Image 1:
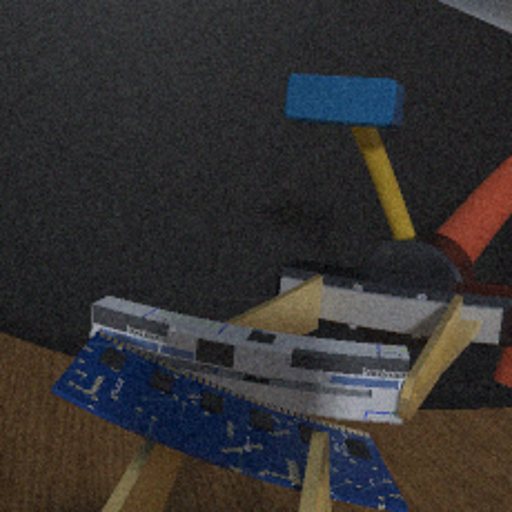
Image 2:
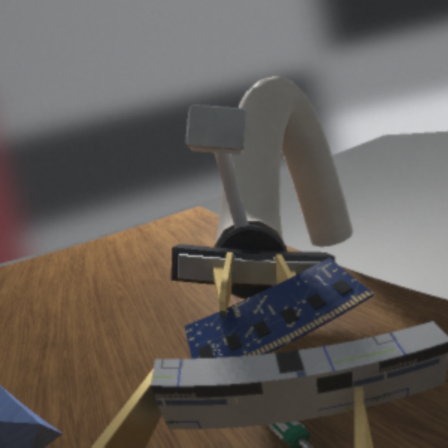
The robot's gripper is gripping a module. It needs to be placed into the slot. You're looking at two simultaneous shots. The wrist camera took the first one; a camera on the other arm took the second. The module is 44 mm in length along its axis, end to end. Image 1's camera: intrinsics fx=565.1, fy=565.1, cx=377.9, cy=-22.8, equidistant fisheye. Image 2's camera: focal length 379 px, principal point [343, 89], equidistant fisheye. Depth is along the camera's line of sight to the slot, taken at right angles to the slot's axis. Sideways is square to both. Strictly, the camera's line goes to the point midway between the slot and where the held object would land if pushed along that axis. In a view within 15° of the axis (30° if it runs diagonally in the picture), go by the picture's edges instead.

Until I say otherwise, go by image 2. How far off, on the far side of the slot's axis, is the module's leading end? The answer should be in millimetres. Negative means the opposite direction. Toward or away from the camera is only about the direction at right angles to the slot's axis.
-2
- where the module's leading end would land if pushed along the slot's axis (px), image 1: [245, 373]
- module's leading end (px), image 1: [234, 392]
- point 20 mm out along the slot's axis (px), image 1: [220, 397]
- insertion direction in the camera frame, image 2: [0.28, 0.02, -0.96]
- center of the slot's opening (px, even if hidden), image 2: [306, 370]
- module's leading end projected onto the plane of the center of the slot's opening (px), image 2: [297, 369]
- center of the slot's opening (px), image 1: [234, 375]
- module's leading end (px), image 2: [289, 342]
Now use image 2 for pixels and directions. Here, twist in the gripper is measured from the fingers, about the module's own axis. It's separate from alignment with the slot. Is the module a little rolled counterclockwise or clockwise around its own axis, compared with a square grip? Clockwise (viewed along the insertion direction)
clockwise
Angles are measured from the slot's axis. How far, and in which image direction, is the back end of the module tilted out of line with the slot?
11° to the left
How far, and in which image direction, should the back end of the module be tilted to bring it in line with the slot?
11° to the right
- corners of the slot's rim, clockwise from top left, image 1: [110, 340], [370, 389], [369, 397], [110, 349]
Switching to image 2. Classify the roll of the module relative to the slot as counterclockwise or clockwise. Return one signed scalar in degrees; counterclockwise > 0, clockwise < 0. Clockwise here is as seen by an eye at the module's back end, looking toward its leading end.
-17
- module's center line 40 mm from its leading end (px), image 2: [261, 298]
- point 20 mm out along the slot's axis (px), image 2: [296, 340]
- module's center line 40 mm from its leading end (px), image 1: [234, 460]
